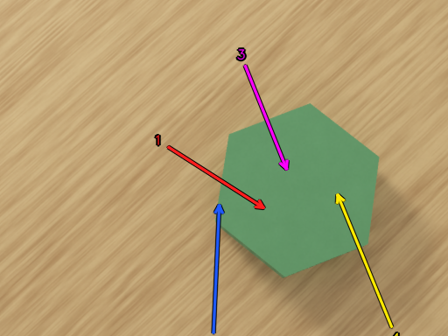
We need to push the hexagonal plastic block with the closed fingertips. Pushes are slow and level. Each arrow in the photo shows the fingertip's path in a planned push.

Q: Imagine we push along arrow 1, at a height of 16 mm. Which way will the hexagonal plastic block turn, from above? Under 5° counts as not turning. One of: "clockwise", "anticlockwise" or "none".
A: anticlockwise
